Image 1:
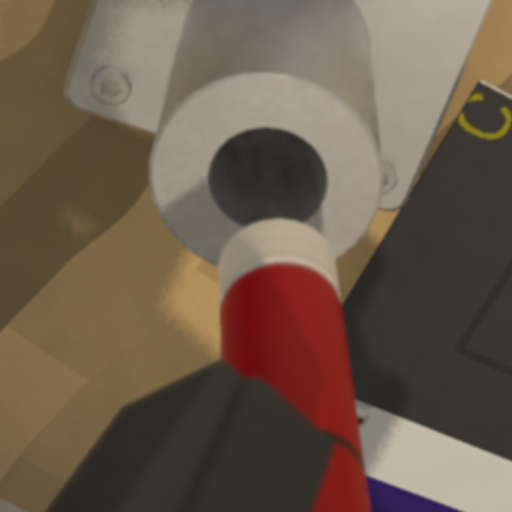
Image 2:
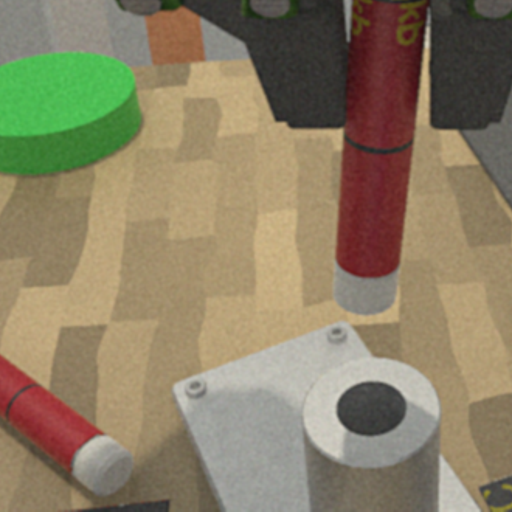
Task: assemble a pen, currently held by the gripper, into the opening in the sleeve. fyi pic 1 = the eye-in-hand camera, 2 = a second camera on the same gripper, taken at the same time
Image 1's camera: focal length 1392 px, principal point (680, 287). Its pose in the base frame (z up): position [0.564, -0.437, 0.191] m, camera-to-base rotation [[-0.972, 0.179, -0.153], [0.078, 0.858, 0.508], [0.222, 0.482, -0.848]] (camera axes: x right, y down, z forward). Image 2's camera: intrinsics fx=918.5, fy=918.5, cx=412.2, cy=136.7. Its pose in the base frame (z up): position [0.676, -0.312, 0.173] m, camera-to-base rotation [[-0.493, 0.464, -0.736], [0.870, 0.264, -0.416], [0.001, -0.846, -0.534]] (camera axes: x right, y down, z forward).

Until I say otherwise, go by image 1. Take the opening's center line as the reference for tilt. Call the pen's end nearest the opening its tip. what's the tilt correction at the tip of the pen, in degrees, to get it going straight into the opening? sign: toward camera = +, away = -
-4°
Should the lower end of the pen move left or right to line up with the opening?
Left
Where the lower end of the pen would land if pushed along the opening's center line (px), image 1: (282, 161)
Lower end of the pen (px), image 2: (364, 297)
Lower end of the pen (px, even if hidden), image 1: (277, 262)
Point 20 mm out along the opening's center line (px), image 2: (368, 323)
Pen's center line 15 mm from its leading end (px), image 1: (284, 353)
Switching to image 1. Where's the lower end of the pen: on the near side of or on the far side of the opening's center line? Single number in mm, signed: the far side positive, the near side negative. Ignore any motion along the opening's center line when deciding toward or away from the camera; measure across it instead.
-2.4
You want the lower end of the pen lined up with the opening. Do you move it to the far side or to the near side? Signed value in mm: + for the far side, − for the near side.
2.4
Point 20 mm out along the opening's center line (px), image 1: (262, 266)
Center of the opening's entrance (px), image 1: (268, 180)
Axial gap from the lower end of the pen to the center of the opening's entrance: 23.4 mm
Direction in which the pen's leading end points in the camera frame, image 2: [-0.09, 0.84, 0.53]
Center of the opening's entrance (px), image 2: (371, 407)
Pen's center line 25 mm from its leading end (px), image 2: (375, 172)
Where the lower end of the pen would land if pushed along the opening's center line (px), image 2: (367, 396)
